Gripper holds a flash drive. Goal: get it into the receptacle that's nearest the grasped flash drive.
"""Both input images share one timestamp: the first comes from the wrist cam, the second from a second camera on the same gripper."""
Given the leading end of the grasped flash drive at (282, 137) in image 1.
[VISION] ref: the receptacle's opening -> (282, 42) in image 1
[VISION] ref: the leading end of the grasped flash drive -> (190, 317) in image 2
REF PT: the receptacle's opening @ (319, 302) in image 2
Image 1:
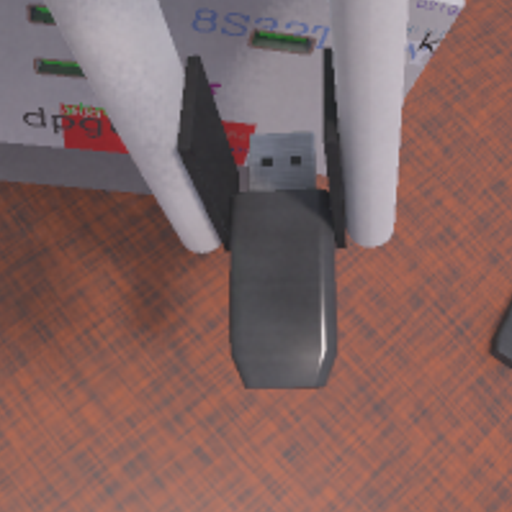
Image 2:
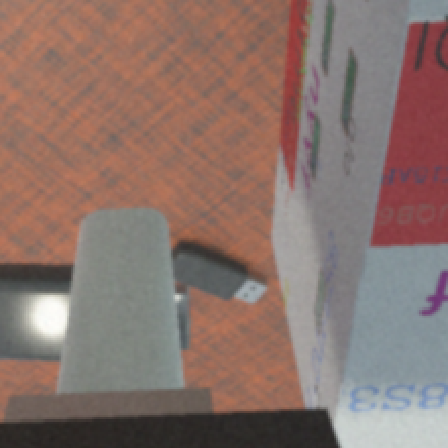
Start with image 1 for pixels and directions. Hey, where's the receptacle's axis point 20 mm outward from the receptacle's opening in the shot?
(279, 121)
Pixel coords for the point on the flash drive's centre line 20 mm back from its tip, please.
(283, 240)
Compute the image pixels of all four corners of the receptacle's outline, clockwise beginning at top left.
(255, 30), (313, 39), (308, 53), (251, 45)
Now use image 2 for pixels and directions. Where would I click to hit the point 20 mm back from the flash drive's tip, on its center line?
(86, 313)
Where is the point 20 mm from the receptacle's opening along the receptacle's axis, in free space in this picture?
(214, 306)
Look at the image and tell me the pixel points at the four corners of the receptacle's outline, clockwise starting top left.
(320, 270), (325, 288), (319, 333), (314, 315)
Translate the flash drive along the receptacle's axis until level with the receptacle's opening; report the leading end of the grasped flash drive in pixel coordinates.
(321, 311)
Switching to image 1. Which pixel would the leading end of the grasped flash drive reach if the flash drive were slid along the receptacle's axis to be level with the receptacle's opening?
(285, 35)
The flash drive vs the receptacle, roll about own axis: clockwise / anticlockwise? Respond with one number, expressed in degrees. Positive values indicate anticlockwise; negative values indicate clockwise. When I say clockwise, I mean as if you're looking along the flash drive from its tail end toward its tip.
18
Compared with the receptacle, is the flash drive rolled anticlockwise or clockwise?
anticlockwise
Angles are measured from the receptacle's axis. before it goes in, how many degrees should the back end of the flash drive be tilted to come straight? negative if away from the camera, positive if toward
+9°
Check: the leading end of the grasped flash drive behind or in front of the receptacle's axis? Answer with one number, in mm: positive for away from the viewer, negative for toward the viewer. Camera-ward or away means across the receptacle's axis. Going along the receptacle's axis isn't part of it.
-2
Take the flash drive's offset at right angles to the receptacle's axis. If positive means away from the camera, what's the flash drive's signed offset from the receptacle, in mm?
-2 mm
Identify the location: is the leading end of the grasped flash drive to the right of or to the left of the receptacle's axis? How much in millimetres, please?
1 mm right
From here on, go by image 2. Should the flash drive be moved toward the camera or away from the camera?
away from the camera
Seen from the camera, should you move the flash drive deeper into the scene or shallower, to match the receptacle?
Deeper
